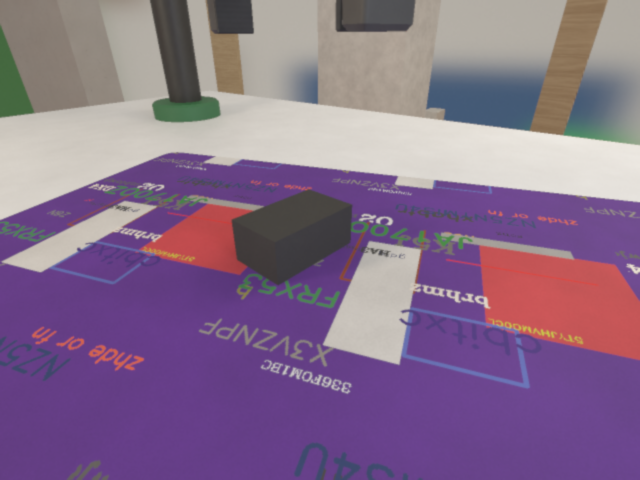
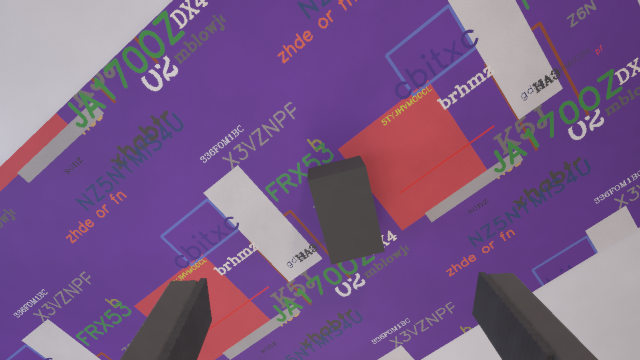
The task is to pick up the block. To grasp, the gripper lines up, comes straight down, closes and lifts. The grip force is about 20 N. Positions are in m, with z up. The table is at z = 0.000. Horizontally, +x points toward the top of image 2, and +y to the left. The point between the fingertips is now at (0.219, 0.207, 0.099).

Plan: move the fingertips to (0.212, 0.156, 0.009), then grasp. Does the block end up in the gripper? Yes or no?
No
